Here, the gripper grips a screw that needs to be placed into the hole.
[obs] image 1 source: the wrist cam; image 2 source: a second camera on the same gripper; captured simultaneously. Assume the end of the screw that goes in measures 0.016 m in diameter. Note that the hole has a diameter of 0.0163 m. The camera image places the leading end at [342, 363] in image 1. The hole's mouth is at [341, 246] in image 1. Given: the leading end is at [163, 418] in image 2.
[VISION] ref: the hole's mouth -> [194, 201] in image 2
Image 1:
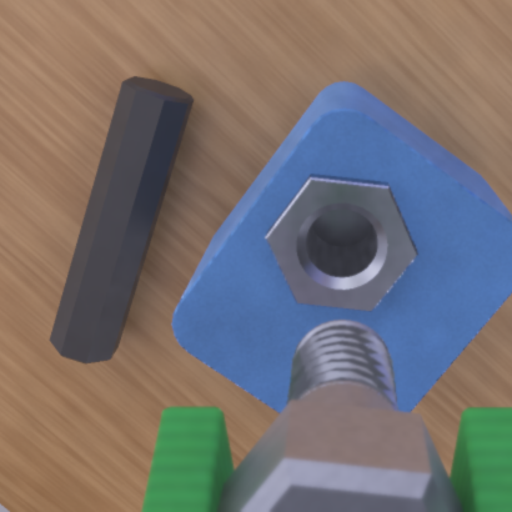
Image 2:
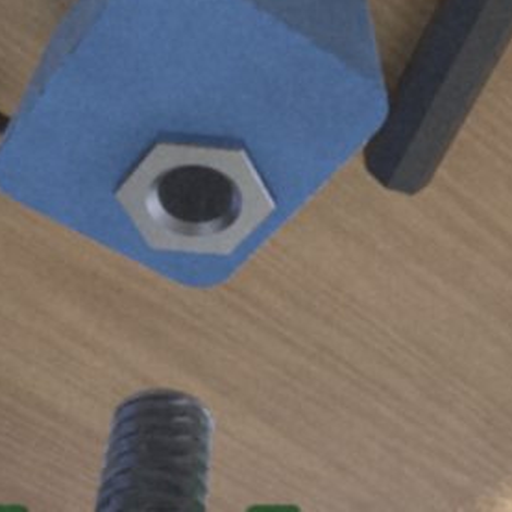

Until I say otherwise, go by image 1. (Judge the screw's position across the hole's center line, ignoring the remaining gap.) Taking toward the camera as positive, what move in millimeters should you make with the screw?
2.0 mm
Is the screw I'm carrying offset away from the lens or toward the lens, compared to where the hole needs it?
It's offset away from the lens.
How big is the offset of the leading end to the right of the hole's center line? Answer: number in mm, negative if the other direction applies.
+0.1
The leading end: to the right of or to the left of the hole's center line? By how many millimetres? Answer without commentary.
0.1 mm right
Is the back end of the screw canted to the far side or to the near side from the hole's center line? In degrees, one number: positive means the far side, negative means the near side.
0
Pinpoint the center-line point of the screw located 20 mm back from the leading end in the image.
[342, 439]
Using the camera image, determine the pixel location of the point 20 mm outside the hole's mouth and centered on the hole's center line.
[341, 281]
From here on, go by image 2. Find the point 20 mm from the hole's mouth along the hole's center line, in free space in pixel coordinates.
[184, 278]
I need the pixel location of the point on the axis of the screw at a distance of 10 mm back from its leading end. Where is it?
[154, 486]
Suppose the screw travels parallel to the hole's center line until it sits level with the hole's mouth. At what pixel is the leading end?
[193, 194]
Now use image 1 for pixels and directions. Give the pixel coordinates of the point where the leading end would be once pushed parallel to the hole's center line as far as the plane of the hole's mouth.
[342, 255]
